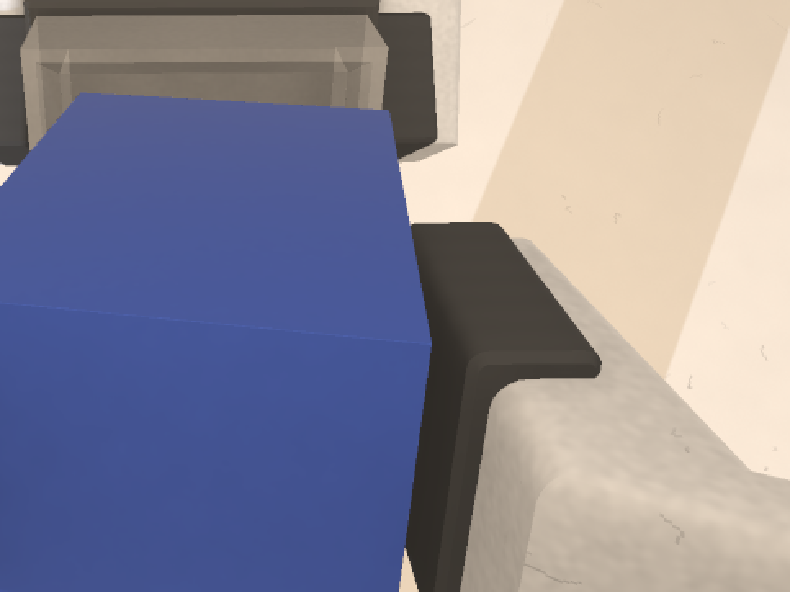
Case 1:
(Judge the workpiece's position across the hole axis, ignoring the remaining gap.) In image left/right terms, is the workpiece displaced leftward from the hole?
No

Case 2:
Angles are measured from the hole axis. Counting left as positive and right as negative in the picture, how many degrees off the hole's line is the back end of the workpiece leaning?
9.4°

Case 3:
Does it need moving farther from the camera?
Yes.

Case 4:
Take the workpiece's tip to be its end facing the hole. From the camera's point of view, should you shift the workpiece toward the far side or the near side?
The far side

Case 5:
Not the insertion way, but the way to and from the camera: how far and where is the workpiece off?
1.5 mm too close to the camera

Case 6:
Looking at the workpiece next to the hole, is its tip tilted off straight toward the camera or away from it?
Its tip is tilted off away from the camera.
